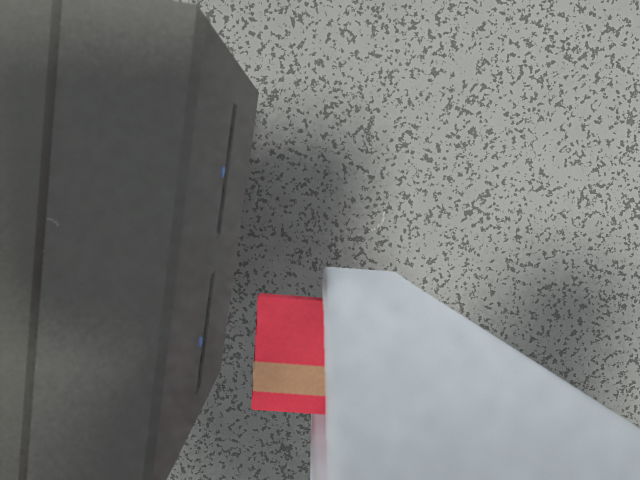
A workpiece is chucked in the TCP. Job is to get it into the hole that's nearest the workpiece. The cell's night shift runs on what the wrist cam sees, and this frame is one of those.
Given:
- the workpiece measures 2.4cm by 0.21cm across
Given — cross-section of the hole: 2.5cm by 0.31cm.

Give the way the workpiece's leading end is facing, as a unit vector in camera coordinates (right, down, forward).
[-1.00, -0.07, -0.01]

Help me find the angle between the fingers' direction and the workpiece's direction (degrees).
90°

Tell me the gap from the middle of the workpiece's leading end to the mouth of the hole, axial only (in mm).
11 mm

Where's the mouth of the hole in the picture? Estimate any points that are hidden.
[205, 333]

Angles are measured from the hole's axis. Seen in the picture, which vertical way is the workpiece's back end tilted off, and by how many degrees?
Up, 5°

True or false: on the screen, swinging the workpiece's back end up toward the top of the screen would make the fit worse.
True

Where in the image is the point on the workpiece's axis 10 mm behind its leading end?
[304, 355]

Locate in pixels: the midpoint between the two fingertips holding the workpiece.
[353, 348]

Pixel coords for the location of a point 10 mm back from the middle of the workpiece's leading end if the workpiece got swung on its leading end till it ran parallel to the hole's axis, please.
[303, 359]

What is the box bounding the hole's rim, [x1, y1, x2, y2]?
[196, 272, 214, 393]

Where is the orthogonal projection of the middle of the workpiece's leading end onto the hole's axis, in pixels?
[257, 341]

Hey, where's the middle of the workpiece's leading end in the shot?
[254, 351]

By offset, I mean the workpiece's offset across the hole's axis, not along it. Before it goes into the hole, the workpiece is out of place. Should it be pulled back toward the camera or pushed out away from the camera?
Pushed out

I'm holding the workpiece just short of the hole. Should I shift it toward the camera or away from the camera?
I should shift it away from the camera.

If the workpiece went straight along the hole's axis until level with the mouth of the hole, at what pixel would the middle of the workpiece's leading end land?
[201, 343]

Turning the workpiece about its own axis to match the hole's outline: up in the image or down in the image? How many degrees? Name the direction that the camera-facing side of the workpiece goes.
Up, 2°
